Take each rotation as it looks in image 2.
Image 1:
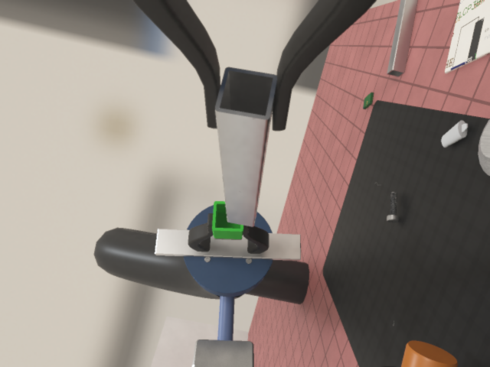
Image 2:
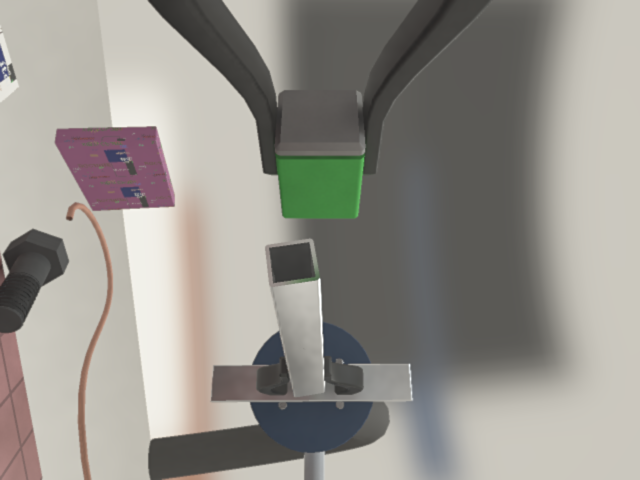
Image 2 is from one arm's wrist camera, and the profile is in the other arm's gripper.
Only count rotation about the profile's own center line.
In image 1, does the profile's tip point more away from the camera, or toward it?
away

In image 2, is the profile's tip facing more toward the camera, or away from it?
toward

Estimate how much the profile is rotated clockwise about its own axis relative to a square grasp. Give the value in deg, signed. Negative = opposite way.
-9
